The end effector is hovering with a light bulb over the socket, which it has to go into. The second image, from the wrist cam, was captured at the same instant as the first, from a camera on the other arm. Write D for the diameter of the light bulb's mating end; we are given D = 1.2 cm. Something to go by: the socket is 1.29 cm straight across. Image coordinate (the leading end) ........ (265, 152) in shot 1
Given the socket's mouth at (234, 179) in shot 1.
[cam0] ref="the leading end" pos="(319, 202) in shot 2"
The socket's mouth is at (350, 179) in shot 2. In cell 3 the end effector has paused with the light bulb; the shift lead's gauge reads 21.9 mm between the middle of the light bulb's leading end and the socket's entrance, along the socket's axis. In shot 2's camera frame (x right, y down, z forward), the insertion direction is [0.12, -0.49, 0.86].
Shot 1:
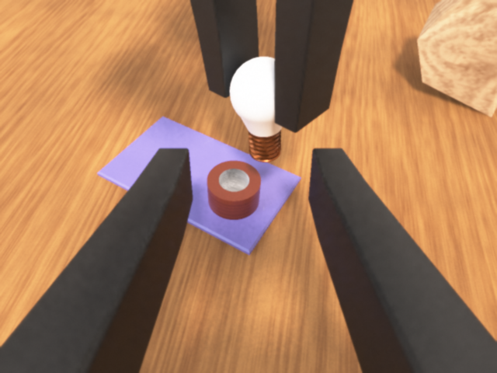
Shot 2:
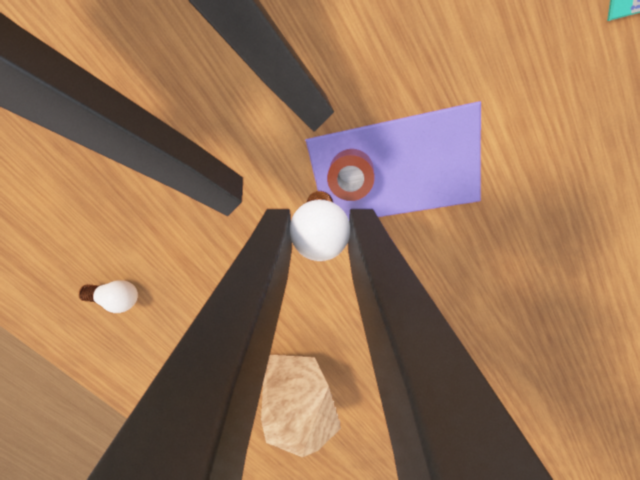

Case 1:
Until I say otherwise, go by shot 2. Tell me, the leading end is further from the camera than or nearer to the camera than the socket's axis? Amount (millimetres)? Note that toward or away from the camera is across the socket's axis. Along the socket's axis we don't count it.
further, 6 mm
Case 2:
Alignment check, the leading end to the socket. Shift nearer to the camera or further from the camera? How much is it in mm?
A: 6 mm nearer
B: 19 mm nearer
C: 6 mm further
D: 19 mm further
A
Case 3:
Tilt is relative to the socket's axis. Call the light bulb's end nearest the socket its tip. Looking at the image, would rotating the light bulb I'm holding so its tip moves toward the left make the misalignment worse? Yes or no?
Yes
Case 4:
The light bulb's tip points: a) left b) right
a
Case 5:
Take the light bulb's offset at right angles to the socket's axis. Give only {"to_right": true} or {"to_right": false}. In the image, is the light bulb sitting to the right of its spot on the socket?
{"to_right": false}
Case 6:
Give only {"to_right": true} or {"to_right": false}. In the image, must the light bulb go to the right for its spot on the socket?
{"to_right": true}
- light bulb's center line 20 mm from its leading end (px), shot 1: (263, 106)
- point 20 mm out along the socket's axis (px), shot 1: (234, 145)
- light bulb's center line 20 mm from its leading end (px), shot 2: (319, 223)
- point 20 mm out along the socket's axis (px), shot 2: (348, 194)
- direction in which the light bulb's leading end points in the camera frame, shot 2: [0.00, -0.49, 0.87]
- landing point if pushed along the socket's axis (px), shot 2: (325, 185)
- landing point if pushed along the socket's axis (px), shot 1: (261, 190)
